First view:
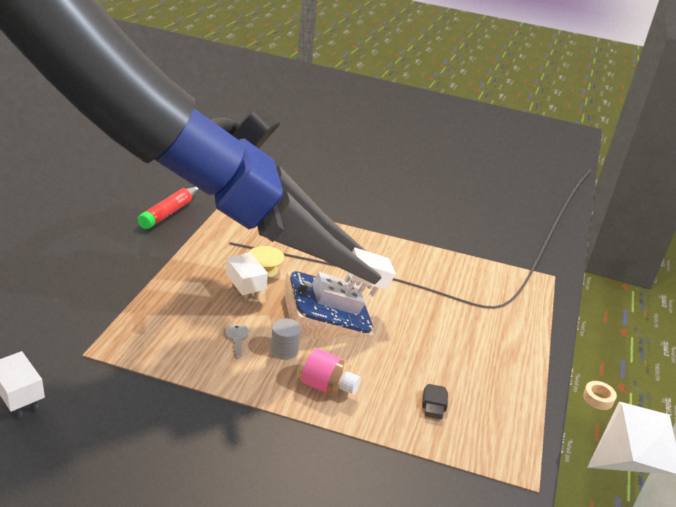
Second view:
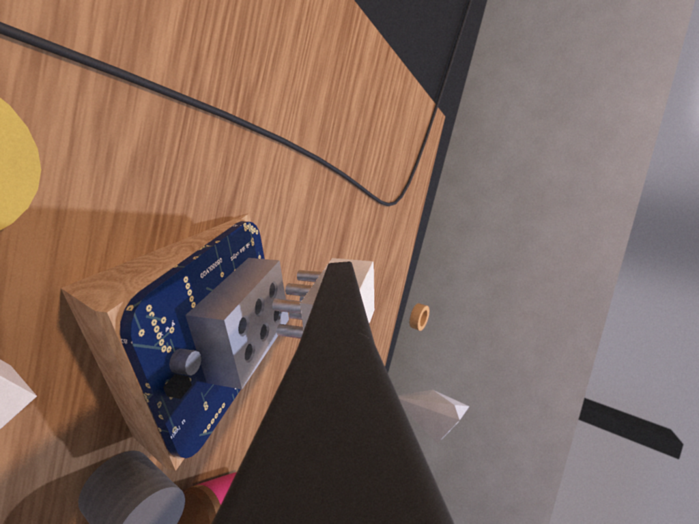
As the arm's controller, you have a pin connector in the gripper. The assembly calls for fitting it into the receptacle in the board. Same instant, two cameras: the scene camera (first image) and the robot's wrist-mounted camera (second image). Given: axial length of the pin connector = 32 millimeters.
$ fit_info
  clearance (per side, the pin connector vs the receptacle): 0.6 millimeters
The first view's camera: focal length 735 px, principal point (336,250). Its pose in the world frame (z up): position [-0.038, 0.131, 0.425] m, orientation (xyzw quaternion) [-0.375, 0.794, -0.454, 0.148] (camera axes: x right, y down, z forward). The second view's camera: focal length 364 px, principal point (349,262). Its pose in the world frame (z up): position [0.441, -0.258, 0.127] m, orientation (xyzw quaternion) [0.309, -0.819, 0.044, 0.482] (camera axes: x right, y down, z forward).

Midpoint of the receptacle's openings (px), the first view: (341,287)
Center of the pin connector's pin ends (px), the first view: (358,288)
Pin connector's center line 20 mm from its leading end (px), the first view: (368,271)
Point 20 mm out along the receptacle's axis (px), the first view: (351,270)
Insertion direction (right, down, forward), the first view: [-0.44, 0.79, 0.43]
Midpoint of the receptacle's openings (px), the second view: (262,319)
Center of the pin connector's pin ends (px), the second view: (289,301)
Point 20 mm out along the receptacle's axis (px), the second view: (310,325)
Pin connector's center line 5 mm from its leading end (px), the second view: (300,302)
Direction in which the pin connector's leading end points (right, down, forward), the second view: [-0.96, -0.08, 0.25]
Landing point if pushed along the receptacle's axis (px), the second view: (279,300)
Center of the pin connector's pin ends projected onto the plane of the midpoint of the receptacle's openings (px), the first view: (356,292)

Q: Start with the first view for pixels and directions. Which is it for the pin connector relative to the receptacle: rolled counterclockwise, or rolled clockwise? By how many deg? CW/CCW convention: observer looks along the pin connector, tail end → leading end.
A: 1° clockwise

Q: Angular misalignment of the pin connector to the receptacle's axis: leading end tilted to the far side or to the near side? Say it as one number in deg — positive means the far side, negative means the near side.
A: 0

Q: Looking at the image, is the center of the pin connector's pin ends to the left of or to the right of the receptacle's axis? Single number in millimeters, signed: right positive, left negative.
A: 14.0

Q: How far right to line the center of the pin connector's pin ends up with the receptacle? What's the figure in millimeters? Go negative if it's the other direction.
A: -14.0

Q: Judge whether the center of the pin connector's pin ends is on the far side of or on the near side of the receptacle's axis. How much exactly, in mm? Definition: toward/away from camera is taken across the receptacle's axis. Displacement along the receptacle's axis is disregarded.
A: 6.6 mm to the far side

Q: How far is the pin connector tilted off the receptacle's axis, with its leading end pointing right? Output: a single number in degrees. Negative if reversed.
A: 0

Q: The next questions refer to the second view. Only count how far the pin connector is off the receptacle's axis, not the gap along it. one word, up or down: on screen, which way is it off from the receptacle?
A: up

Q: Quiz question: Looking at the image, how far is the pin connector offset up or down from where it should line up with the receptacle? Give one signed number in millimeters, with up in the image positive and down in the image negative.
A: +8.6 mm
